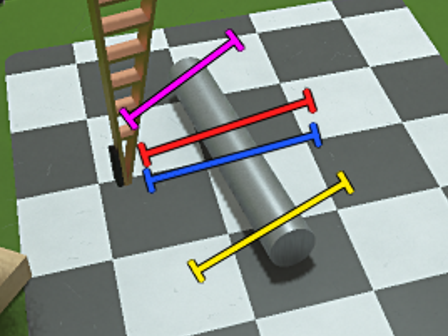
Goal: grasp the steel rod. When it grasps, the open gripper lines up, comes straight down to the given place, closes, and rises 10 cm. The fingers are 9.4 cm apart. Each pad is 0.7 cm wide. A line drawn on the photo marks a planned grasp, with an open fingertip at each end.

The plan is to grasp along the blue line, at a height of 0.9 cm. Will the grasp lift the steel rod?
Yes
